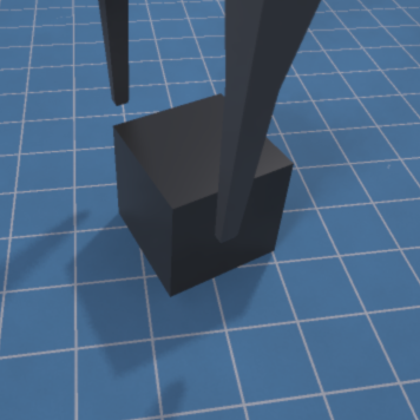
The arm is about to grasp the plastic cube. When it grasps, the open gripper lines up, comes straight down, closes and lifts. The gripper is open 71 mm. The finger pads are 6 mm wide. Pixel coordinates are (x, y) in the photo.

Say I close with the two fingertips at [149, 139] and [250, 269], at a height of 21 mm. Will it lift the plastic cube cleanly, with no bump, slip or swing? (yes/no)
yes
